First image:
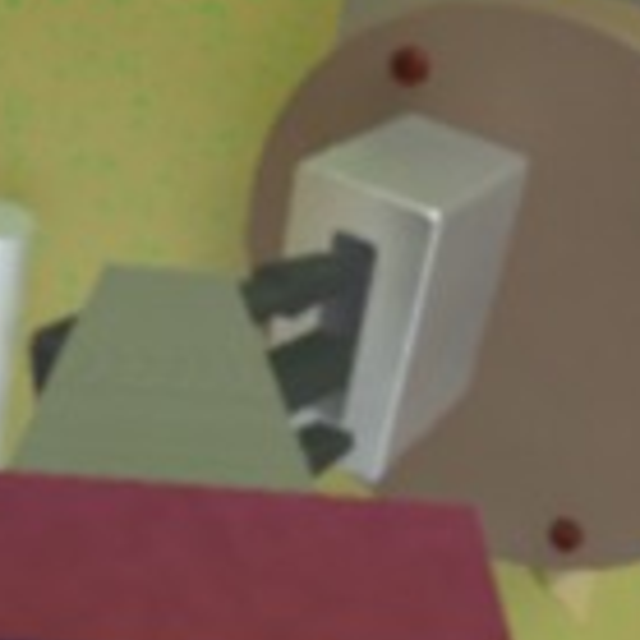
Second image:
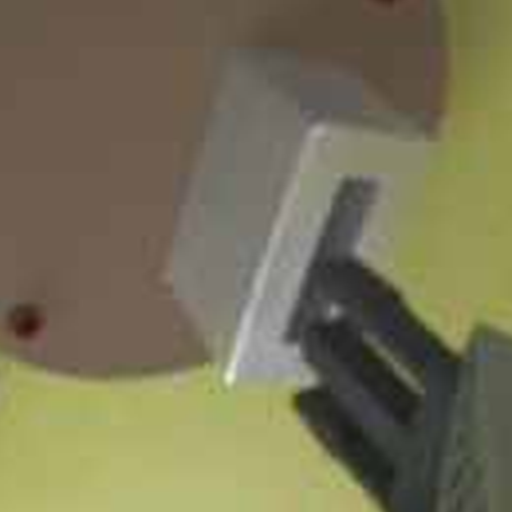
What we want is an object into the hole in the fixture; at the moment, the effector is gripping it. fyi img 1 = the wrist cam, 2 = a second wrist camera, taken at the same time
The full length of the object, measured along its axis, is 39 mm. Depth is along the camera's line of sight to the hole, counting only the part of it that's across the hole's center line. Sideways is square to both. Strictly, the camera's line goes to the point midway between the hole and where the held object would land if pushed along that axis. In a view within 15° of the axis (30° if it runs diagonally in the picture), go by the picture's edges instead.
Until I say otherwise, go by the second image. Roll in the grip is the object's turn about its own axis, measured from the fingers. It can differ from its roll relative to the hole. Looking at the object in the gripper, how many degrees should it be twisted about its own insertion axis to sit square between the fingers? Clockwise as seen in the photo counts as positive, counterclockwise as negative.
12°

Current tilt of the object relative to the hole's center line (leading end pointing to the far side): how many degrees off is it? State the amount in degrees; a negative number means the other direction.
-7

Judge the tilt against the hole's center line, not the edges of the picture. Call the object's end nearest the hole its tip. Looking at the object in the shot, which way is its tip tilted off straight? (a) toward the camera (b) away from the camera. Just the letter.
a

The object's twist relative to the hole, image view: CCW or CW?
CCW

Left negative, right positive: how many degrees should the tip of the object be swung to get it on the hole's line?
4°

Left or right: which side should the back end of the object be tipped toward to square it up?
Left
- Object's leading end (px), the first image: (336, 354)
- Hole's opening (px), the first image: (338, 330)
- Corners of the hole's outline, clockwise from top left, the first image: (333, 226), (379, 245), (341, 426), (301, 406)
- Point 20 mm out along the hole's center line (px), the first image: (247, 397)
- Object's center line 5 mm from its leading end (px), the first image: (308, 368)
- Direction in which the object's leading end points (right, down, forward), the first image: [0.69, -0.42, 0.60]
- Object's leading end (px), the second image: (319, 333)
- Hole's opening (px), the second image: (328, 265)
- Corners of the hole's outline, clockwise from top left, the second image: (342, 175), (382, 180), (317, 344), (279, 345)
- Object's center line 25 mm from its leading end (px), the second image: (438, 461)
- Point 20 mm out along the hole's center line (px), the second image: (399, 350)
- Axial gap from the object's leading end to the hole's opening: 11 mm
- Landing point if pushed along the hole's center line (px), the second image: (286, 289)
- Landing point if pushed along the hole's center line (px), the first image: (380, 320)
